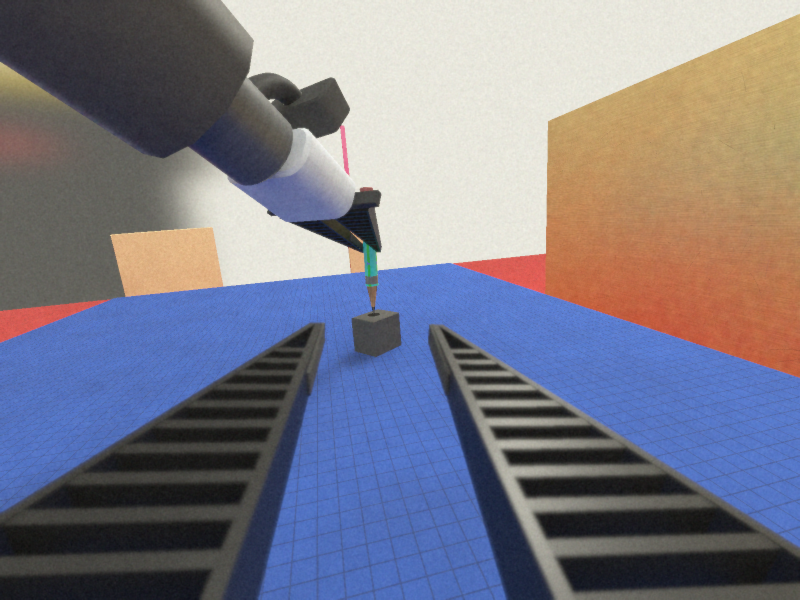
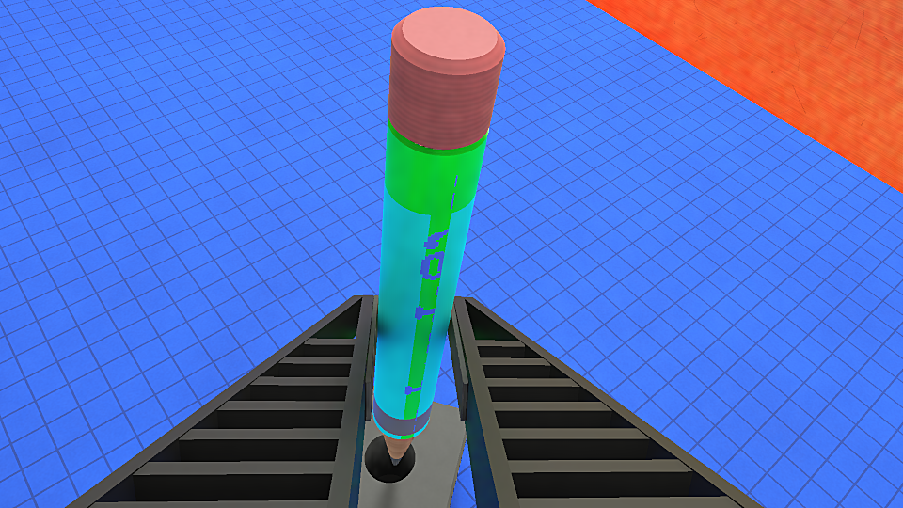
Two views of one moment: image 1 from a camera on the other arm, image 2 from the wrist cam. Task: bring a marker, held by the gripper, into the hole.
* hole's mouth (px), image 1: (373, 314)

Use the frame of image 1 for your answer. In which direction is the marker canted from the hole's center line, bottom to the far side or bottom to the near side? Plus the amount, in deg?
far side, 1°

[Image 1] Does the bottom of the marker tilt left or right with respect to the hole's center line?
left

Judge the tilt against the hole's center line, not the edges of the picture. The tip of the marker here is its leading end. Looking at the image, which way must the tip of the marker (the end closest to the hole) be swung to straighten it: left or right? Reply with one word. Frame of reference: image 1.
right
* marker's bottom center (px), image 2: (395, 462)
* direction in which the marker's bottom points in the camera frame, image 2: [-0.11, 0.63, 0.76]
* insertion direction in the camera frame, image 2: [-0.07, 0.64, 0.77]
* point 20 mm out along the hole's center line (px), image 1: (371, 293)
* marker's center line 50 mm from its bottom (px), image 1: (370, 259)

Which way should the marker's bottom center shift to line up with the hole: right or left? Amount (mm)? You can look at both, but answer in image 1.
left, 0.1 mm
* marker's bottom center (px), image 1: (373, 313)
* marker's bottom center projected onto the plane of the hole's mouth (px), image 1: (373, 315)
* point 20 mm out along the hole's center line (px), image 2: (390, 421)
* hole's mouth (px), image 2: (390, 457)
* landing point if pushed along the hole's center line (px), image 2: (395, 465)
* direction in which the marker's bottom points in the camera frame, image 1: [0.04, 0.97, 0.24]
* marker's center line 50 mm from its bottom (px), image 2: (409, 352)
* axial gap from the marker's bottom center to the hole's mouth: 1.8 mm

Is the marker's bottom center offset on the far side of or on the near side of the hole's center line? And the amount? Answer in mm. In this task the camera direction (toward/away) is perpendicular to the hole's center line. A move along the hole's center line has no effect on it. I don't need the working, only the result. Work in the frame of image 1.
near side, 2.4 mm

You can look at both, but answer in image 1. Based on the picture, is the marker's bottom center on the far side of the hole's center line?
no

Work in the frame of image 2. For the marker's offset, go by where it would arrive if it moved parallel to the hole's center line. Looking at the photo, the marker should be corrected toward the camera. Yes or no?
No
